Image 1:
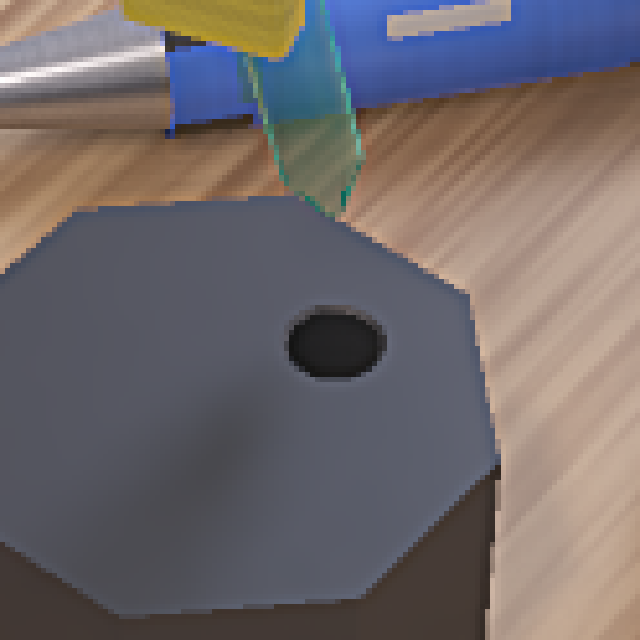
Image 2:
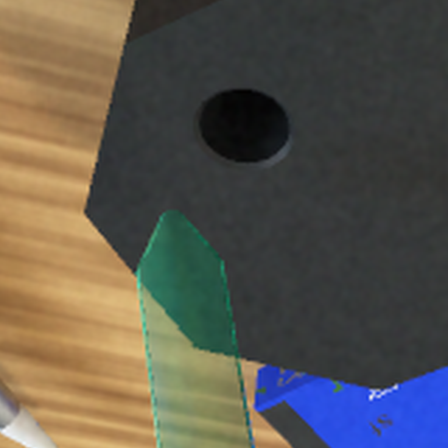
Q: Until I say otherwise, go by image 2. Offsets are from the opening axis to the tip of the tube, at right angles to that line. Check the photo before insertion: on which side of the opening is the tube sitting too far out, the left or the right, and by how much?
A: The left, 5.9 mm
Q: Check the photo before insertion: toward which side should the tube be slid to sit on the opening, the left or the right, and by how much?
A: The right, 5.9 mm
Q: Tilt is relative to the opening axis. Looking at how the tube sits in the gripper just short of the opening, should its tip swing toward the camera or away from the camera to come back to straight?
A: Its tip should swing 4° away from the camera.
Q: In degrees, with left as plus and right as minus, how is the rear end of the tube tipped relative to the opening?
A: -13°
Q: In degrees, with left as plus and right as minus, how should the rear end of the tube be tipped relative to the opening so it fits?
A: +13°
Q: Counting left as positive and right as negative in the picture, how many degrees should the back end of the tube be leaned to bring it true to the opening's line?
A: 13°
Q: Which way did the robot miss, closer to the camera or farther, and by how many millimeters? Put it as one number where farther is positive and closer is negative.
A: +3.9 mm
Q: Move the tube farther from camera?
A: No
